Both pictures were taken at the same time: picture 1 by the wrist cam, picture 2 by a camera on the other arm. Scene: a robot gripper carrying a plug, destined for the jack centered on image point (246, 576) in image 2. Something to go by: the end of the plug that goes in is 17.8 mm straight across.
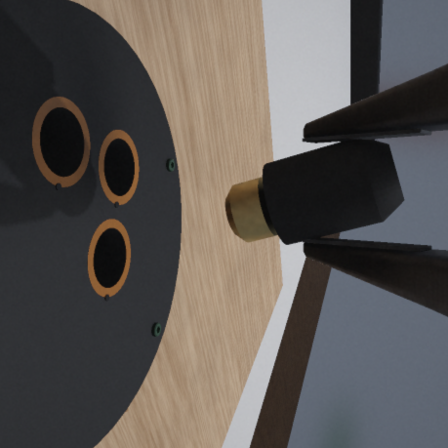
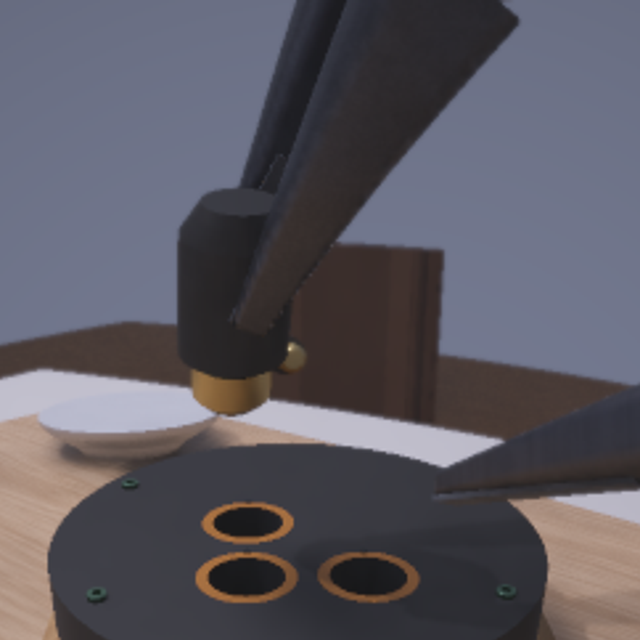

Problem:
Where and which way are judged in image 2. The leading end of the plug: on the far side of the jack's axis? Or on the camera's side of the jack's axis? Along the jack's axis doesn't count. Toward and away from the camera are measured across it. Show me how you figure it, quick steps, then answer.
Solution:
Image 2: tip at (230, 401), jack at (246, 576)
Image 1: tip at (233, 215), jack at (120, 167)
Let g be the gap along the axis, d the offset away from image 2's camera, and s the offset to the right in image 2
s ≈ -3.2 mm
In image 2 it looks 40.1 mm out along the axis: 0.87 g + 0.49 d = 40.1
In image 1 it looks 14.9 mm across the axis (down is positive): 0.98 d - 0.21 s = 14.9
Solving: g = 37.9 mm, d = 14.5 mm
Final answer: far side
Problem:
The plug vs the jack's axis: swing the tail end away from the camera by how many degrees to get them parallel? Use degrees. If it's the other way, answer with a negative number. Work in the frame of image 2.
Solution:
15
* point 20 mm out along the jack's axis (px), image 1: (177, 166)
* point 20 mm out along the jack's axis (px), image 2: (245, 498)
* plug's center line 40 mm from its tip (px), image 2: (237, 240)
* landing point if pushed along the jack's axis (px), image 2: (232, 547)
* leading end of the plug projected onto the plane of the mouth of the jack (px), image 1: (121, 214)
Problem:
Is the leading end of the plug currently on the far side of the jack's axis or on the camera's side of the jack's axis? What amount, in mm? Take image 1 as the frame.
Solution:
far side, 0.8 mm
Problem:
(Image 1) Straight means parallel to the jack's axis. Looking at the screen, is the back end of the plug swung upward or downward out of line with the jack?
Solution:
upward
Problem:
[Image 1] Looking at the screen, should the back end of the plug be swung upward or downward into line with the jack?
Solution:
downward
